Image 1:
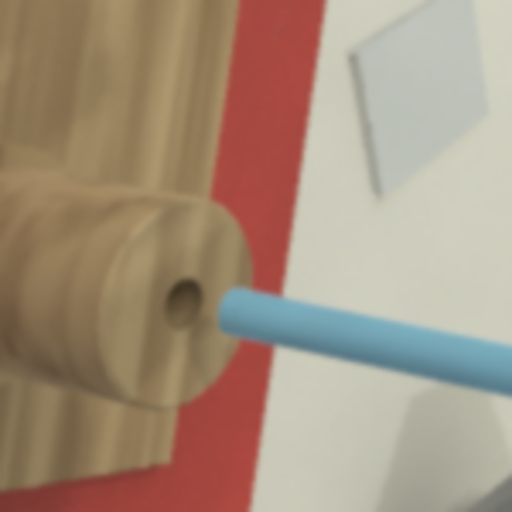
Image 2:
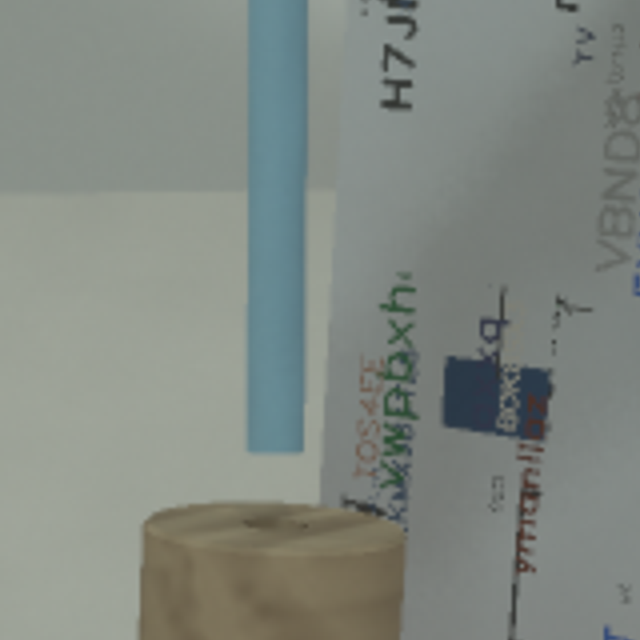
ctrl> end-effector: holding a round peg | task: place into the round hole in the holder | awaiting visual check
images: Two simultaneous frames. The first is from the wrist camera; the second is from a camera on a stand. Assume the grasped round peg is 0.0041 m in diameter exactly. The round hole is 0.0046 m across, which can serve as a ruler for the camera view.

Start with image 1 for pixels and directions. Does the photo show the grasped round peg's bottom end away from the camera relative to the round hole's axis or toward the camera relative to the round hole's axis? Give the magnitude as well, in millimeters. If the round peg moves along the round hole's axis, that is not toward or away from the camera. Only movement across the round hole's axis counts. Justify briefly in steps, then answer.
Image 1: leading end at (232,311), round hole at (184,304)
Image 2: leading end at (275,451), round hole at (274,524)
Let g be the gap along the axis, d the offset away from image 1's camera, and s the offset downward in image 1
s ≈ -0.2 mm
In image 1 it looks 4.0 mm out along the axis: 0.76 g + 0.65 d = 4.0
In image 2 it looks -0.2 mm across the axis (right is positive): -0.72 d + 0.69 s = -0.2
Solving: g = 5.2 mm, d = 0.1 mm
Answer: away, 0.1 mm
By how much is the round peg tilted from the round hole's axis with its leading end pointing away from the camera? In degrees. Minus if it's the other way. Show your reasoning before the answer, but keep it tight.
Leading end at (232,311)
20 mm back along its center line: (440,356)
If it were straight, that would be at (432,352)
The difference has a component of 9.0 px away from the camera
At about 6.47 px/mm, that's 9.0 / 6.47 = 1.4 mm
Its back end leans asin(1.4 / 20) = 4° that way, so its leading end points toward the camera
Answer: -4
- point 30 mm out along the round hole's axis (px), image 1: (484,365)
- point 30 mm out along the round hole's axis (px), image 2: (297,82)
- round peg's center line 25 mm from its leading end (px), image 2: (277,79)
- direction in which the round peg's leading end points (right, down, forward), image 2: [0.00, 0.97, 0.25]
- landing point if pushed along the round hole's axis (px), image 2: (271,524)
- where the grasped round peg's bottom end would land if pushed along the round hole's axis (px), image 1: (185,301)
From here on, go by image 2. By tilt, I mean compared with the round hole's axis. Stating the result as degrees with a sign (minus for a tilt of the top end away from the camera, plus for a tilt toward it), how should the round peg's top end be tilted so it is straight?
+3°
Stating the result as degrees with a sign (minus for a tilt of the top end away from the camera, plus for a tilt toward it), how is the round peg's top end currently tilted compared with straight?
-3°
